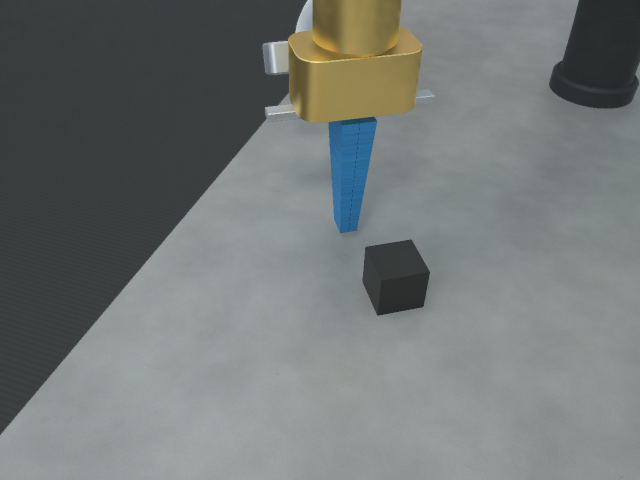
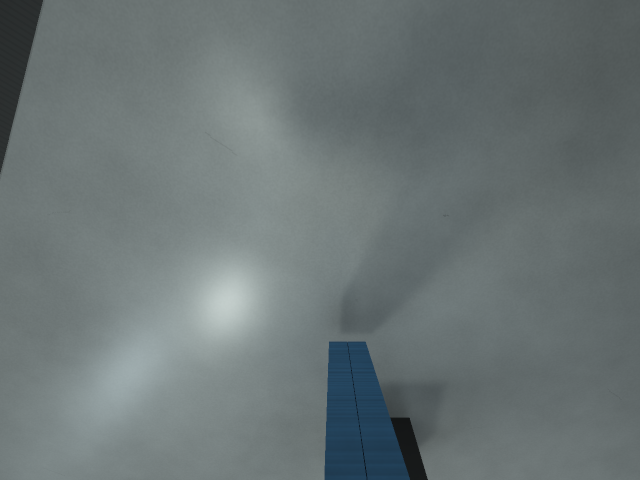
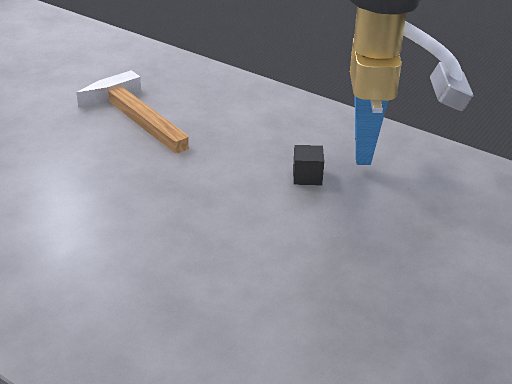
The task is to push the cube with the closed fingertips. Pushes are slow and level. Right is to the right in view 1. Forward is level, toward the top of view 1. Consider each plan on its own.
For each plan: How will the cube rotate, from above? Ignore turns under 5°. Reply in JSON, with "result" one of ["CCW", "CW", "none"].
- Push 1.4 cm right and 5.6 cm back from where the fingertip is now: {"result": "CCW"}
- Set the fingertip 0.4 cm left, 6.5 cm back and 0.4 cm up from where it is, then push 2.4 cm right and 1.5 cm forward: {"result": "CW"}
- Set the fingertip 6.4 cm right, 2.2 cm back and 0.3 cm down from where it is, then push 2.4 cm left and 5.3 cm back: {"result": "CW"}
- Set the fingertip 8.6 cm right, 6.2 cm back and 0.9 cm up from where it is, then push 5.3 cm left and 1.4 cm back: {"result": "CW"}
